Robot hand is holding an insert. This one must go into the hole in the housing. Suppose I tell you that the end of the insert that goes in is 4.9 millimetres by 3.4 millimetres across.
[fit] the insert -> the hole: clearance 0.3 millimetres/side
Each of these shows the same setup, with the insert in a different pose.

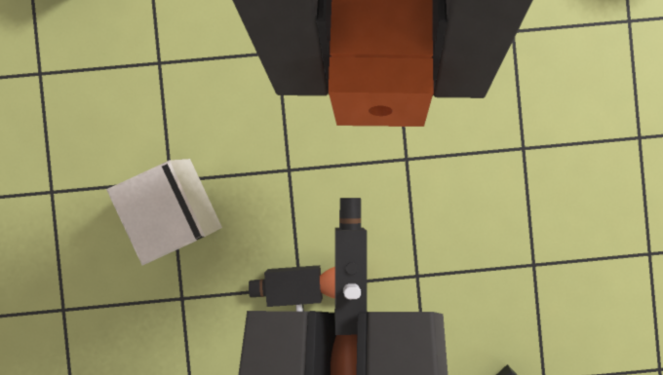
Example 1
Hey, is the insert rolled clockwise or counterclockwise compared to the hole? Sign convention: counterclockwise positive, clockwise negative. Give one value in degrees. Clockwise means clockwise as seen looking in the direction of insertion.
-5
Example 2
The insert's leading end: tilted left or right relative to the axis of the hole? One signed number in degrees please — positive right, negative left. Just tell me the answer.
-1
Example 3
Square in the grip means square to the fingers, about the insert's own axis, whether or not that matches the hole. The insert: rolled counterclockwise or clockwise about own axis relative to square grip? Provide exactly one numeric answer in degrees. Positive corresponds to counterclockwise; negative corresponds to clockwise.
-16
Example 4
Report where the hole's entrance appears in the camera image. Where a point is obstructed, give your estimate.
(380,111)
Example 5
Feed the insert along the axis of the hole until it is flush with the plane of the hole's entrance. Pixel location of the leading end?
(352,105)

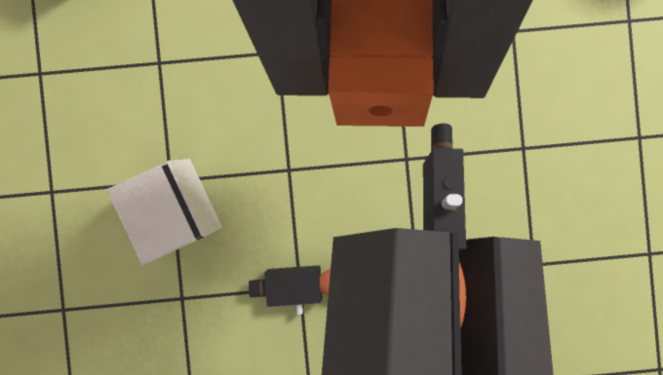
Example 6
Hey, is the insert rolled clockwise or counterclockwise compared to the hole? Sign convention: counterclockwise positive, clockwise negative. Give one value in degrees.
-5
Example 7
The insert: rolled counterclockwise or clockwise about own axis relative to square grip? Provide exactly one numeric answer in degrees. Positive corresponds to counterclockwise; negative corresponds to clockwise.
29
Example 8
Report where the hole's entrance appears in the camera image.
(380,111)
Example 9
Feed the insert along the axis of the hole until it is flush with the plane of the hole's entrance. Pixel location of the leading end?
(441,106)

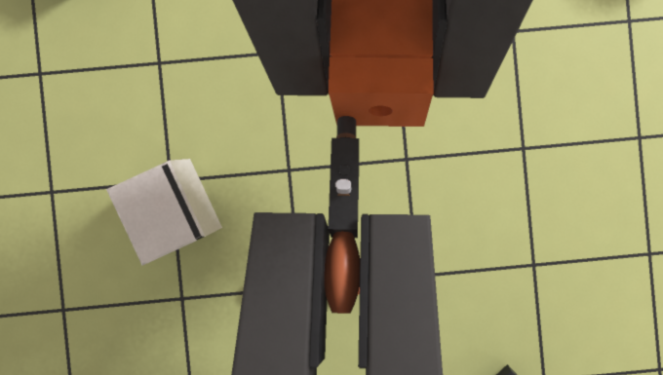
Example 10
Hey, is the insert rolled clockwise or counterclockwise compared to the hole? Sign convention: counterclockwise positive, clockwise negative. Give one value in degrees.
-2
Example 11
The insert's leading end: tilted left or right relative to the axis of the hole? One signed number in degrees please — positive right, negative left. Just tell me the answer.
0
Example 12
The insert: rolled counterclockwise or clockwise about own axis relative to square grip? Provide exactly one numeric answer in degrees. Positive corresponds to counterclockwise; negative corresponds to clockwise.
0
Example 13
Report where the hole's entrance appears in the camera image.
(380,111)
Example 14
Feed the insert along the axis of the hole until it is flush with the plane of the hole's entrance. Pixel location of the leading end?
(346,117)

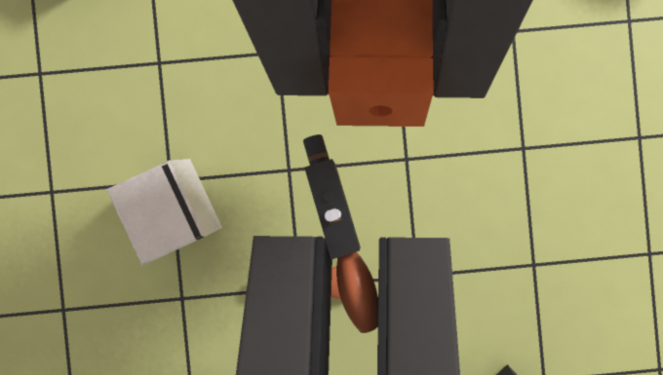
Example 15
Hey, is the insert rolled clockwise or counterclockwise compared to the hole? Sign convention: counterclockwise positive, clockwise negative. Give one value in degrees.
0
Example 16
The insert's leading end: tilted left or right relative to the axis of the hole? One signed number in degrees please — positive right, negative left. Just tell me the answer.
-18
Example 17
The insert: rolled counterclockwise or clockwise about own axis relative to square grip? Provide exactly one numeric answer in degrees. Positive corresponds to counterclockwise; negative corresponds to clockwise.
-1
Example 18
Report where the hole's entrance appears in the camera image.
(380,111)
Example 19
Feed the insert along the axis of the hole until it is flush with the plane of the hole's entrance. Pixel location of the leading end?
(313,110)

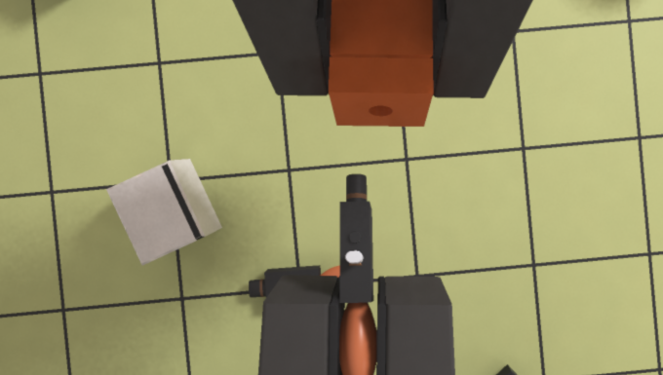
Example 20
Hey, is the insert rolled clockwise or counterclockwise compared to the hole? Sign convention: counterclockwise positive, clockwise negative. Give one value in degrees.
2
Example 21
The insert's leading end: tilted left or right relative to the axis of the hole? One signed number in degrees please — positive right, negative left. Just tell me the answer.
-2
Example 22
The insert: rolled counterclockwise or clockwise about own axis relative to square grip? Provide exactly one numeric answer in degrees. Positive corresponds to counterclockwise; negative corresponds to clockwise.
2
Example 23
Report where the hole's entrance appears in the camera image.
(380,111)
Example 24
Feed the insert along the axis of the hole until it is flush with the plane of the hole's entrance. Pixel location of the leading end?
(357,111)

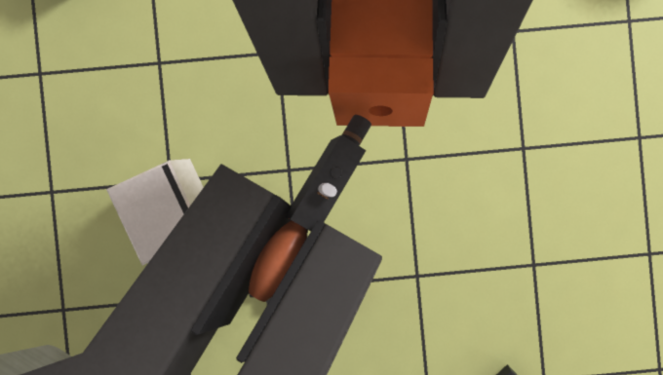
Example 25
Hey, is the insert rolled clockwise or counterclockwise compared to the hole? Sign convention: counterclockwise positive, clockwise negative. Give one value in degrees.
-18
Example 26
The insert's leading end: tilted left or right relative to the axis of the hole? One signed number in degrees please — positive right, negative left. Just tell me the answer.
29
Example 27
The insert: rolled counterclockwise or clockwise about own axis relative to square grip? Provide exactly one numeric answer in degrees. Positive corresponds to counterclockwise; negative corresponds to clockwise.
-18
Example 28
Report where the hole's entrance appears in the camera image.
(380,111)
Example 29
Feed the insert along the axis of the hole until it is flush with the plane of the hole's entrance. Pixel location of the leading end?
(362,108)
